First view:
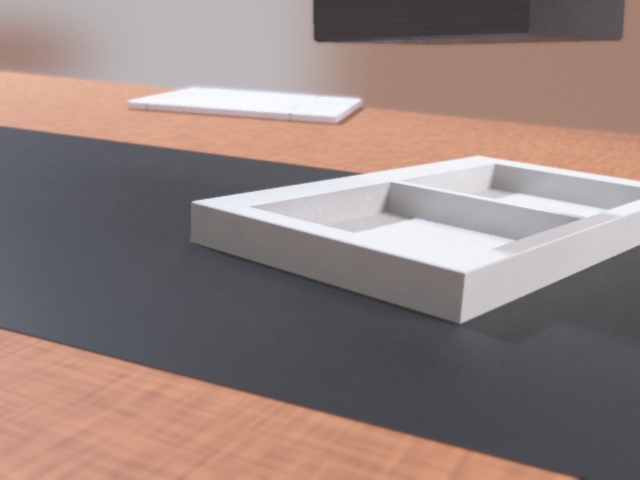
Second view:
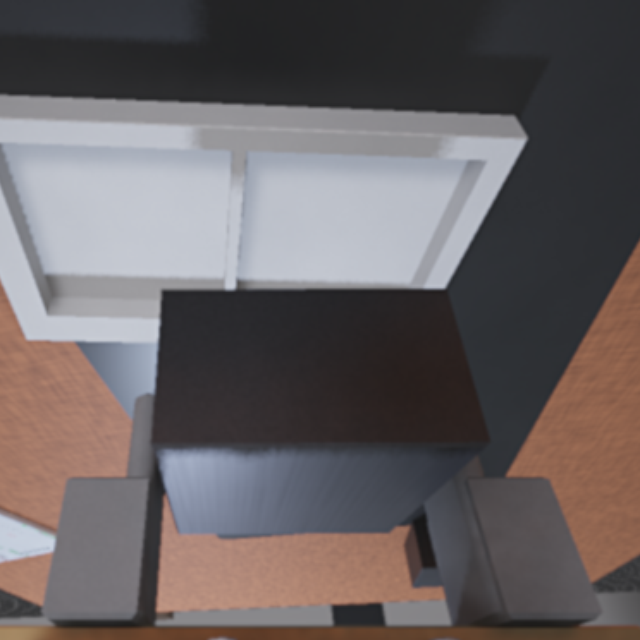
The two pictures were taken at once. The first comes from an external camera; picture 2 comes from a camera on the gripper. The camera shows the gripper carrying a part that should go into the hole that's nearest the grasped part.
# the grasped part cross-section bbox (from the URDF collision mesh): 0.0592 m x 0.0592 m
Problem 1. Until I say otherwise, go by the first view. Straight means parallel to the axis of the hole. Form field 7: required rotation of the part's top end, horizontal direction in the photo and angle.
Right, 4°

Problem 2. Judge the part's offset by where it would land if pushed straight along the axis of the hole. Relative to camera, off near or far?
Far

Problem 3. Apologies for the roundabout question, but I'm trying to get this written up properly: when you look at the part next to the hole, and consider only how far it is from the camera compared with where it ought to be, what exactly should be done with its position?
Move it closer to the camera

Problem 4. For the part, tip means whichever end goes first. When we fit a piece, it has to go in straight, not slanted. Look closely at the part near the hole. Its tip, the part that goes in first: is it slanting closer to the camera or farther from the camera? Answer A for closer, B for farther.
A

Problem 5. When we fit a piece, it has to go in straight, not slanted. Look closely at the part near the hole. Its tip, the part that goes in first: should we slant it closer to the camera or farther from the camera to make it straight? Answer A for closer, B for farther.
B

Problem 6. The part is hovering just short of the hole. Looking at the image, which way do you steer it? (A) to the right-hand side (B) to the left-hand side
B
